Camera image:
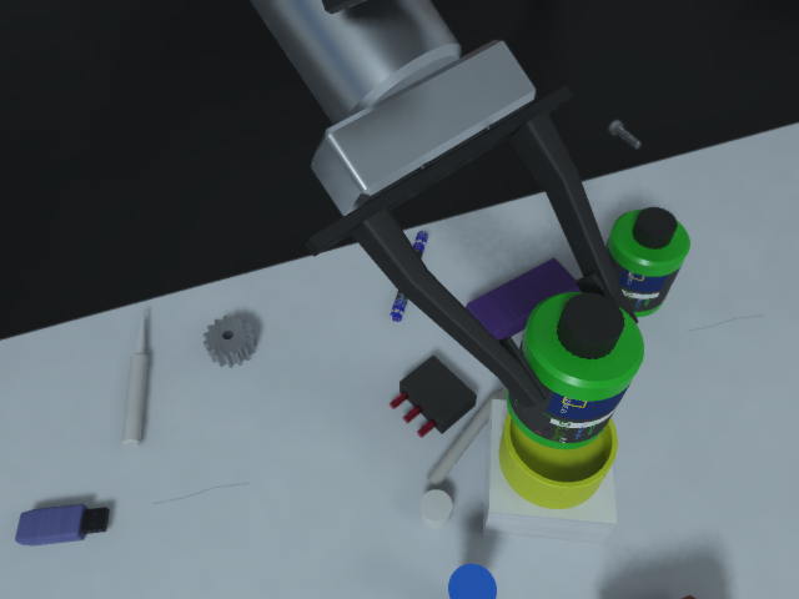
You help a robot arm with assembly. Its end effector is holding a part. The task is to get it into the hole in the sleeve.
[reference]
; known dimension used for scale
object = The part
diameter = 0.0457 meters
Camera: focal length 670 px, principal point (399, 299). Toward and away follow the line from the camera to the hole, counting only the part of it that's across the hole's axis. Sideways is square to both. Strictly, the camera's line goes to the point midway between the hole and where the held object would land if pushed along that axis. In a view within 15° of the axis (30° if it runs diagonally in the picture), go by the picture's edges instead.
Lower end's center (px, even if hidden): (556, 404)
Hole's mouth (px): (560, 433)
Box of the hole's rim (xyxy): [510, 388, 612, 482]
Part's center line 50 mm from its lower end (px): (582, 343)
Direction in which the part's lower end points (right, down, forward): [-0.02, 0.61, 0.79]
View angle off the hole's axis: 27 degrees
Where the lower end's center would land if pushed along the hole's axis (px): (550, 420)
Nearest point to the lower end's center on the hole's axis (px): (566, 418)
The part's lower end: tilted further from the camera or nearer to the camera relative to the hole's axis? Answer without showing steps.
Nearer
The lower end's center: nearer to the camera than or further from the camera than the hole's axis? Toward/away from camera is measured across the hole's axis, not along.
Further
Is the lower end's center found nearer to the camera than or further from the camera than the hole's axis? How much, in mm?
Further, 4 mm
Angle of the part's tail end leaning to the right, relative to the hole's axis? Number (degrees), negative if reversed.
2
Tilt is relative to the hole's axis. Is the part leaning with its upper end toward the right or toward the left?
Its upper end is leaning toward the right.
